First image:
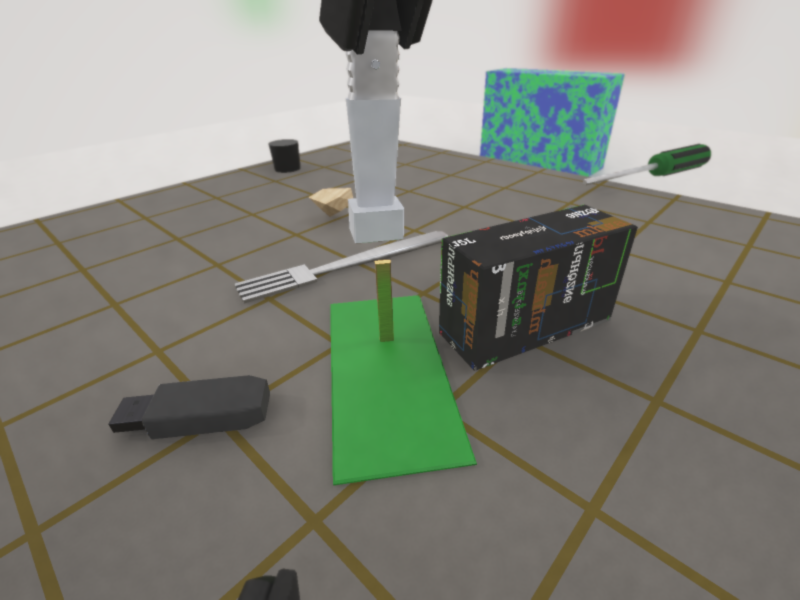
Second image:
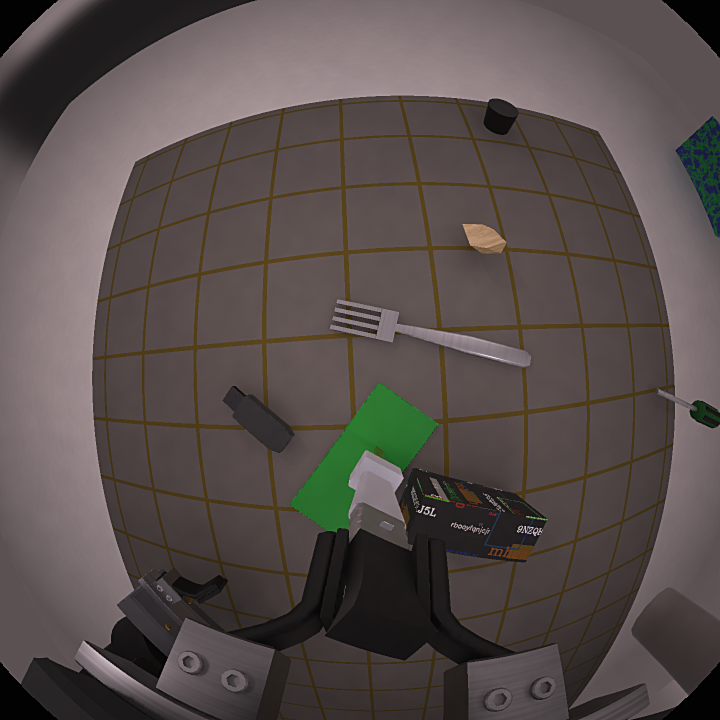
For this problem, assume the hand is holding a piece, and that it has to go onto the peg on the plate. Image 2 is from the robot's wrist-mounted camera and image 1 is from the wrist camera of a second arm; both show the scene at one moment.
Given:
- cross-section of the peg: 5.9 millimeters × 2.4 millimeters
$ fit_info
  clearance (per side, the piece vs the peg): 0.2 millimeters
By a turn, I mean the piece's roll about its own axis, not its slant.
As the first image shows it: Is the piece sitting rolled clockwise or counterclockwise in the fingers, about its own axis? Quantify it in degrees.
Clockwise, 26°
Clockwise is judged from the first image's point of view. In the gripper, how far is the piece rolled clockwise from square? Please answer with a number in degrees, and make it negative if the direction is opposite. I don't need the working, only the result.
26
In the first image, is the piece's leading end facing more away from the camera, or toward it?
Away
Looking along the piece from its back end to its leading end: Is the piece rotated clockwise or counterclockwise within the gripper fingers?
Clockwise
